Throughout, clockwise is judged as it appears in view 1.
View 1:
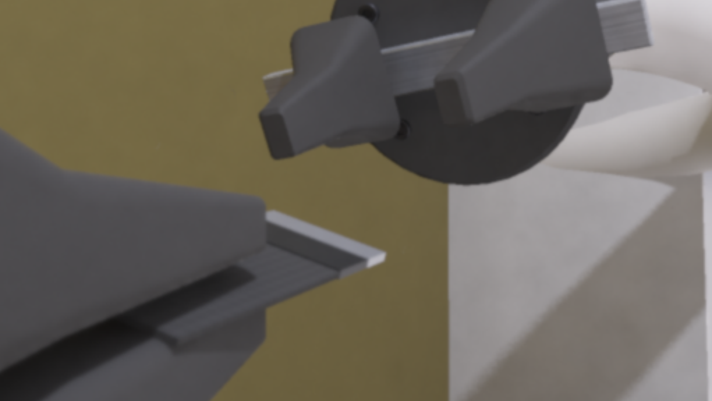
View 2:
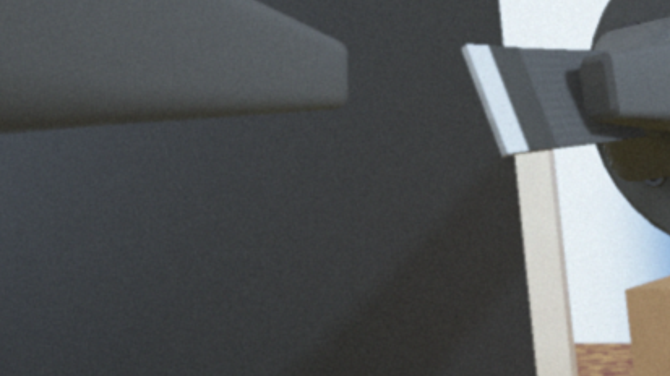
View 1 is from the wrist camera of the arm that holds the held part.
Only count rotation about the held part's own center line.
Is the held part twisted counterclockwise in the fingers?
no
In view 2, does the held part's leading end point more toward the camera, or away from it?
toward
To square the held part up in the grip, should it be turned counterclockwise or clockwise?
counterclockwise
